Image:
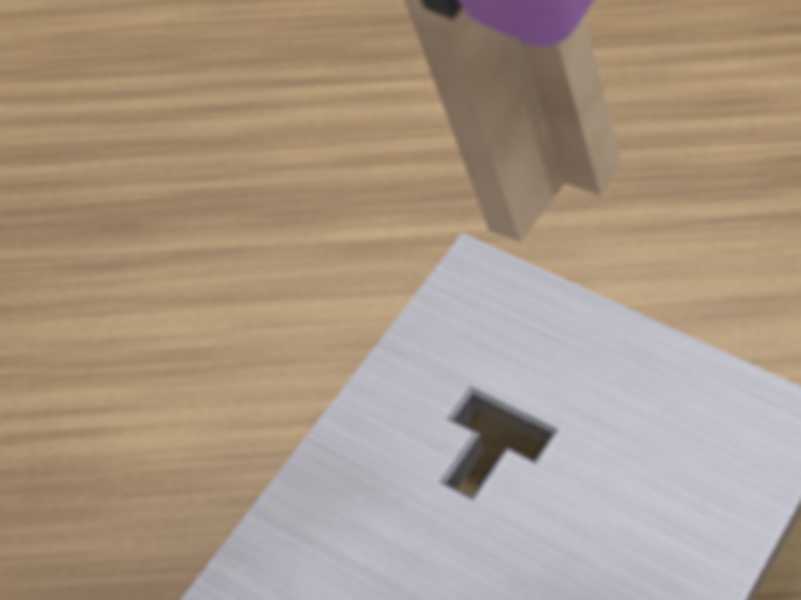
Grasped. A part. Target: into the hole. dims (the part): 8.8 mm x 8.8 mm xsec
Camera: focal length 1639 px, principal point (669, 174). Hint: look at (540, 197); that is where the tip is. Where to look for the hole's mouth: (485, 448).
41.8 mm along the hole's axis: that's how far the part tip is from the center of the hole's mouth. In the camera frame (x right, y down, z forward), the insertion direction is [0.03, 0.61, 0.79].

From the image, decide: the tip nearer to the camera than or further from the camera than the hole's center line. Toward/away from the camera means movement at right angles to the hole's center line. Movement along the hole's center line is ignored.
nearer
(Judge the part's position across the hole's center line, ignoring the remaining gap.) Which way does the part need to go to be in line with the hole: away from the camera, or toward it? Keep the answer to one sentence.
It needs to go away from the camera.
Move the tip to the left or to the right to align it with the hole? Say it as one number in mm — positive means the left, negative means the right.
8.4
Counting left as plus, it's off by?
-8.4 mm
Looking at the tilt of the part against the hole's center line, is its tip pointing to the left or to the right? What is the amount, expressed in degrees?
right, 6°
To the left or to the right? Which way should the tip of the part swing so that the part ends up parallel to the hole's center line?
left
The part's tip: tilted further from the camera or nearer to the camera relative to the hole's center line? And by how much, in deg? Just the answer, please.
nearer, 6°
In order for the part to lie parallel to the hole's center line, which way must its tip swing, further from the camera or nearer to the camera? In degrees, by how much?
further, 6°
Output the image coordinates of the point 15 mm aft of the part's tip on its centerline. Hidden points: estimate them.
(491, 44)
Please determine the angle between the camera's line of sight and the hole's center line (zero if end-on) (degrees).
29°
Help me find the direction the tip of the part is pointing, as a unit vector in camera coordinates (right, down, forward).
[0.15, 0.67, 0.73]
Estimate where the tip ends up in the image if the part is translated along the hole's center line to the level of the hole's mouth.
(584, 473)
